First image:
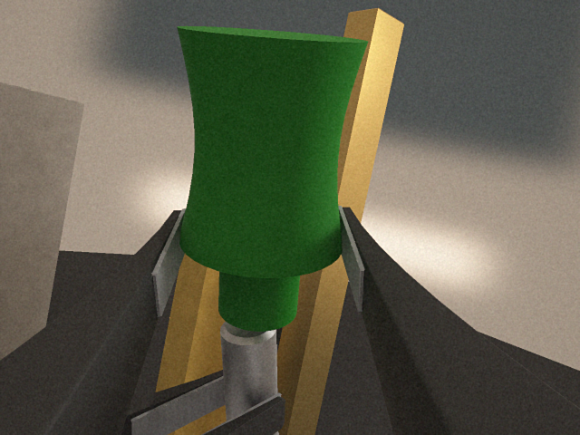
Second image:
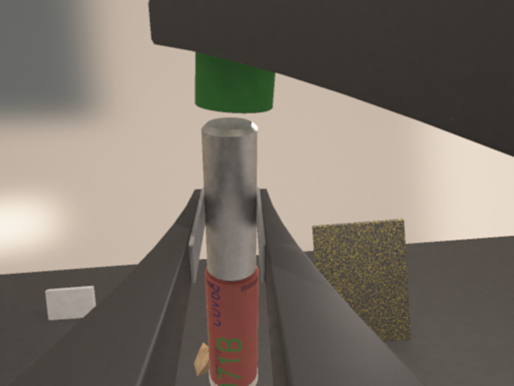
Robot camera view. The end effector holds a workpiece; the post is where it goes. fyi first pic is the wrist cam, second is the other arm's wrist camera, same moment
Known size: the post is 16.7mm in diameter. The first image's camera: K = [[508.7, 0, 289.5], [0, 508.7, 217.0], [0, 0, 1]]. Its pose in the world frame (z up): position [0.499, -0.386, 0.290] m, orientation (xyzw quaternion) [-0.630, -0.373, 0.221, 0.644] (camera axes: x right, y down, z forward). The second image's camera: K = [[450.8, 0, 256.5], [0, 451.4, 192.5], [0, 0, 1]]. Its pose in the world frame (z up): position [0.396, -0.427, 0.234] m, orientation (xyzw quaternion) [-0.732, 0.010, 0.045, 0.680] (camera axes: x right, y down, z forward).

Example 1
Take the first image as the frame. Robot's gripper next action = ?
Tilt the workpiece's rear end 4.6° left, pivoting on its leading end. Shift the workpiece 3.0 mm left and 0.6 mm toward the camera. Then slide it straight on.
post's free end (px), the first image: (248, 324)
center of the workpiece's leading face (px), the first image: (257, 309)
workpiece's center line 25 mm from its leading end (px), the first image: (262, 231)
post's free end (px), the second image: (229, 123)
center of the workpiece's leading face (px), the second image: (233, 105)
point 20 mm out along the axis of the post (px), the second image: (228, 52)
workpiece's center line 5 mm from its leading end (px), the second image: (234, 88)
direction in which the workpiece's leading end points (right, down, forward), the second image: [-0.06, 0.93, 0.36]
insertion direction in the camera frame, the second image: [-0.01, 0.91, 0.41]
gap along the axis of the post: 4.6 mm
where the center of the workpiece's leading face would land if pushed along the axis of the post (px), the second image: (234, 120)
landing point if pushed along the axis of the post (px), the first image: (258, 322)
